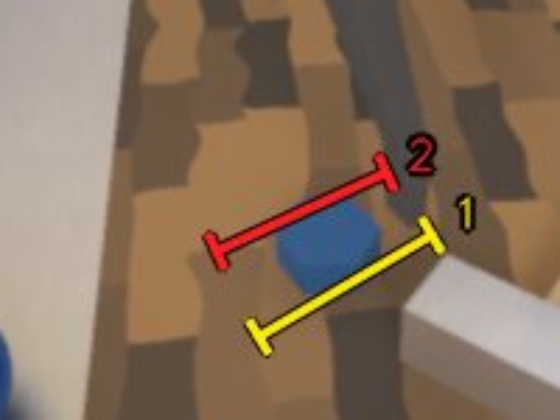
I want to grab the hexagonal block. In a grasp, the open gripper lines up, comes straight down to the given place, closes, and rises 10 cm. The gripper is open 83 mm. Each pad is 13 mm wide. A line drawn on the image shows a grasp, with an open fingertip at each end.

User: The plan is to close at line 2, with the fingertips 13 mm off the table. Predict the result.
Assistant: It slips out as the fingers close.
